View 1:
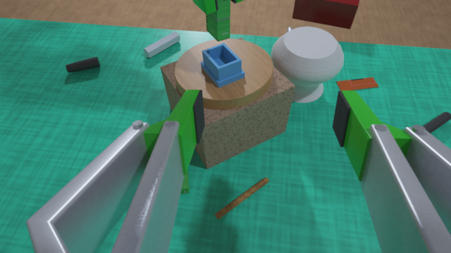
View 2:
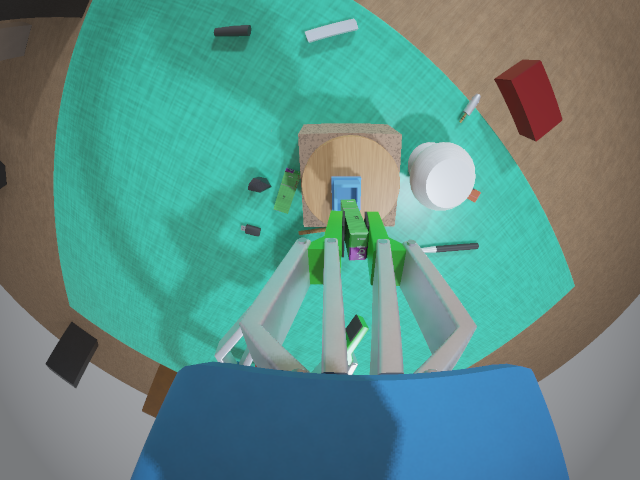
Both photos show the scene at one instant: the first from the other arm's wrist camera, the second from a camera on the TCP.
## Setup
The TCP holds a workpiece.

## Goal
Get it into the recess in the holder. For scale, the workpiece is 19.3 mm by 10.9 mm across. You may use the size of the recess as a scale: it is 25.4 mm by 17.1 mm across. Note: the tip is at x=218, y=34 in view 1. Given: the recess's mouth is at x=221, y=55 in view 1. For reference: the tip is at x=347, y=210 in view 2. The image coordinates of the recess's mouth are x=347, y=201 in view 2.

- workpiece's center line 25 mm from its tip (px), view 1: x=217, y=4
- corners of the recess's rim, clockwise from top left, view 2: x=337, y=187, x=357, y=187, x=356, y=215, x=337, y=215
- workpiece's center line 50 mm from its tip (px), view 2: x=357, y=243
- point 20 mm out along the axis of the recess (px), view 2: x=348, y=210
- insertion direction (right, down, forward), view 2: [0.04, -0.51, 0.86]
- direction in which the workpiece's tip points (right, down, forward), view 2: [-0.02, -0.51, 0.86]
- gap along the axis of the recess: 20 mm
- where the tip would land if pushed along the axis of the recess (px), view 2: x=345, y=201
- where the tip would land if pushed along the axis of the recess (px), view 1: x=219, y=55
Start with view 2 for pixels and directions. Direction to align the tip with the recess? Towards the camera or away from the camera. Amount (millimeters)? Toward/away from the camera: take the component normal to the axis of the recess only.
away, 1 mm
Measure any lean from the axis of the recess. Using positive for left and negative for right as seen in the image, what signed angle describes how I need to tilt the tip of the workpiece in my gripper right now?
-3°
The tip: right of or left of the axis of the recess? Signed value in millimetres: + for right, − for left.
-1
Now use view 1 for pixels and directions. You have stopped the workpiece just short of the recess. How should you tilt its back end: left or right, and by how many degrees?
Left, 3°
